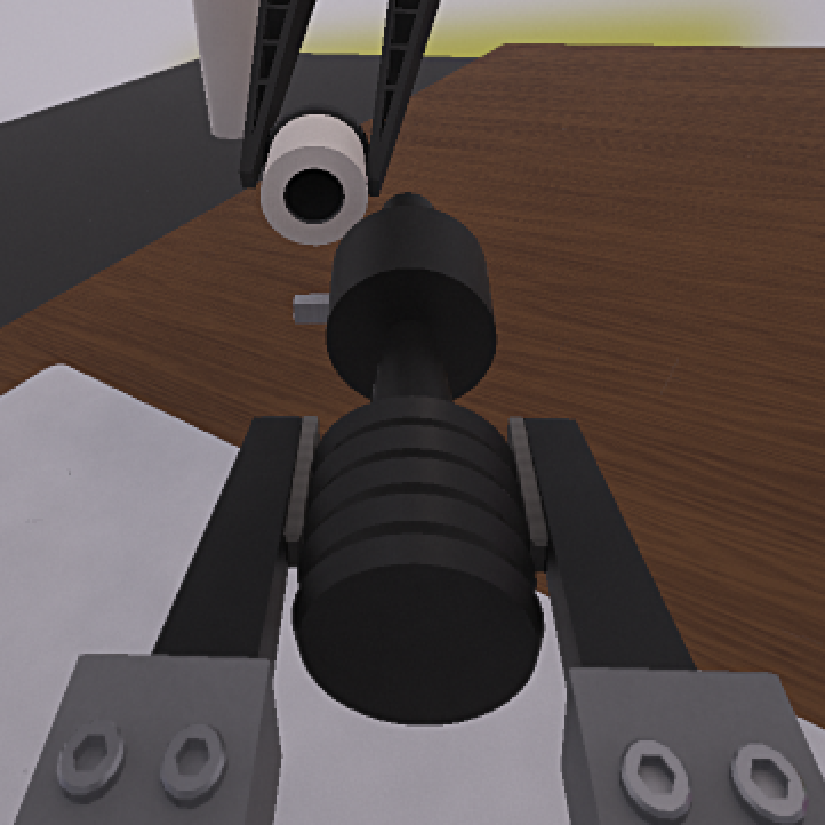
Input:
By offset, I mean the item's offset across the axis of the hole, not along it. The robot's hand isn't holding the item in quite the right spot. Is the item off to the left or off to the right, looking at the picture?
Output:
It's off to the right.

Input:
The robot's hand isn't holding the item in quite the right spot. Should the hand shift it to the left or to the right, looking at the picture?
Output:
It should shift it to the left.

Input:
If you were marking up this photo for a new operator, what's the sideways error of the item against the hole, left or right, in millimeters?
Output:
Right, 19 mm

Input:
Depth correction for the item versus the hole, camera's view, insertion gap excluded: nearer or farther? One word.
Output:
nearer

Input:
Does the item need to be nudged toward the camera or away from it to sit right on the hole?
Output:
Toward it

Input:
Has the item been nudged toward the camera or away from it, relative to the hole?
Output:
Away from it

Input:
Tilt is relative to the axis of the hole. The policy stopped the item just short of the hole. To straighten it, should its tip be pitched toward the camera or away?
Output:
Its tip should be pitched away from the camera.

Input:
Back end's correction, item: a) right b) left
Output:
a
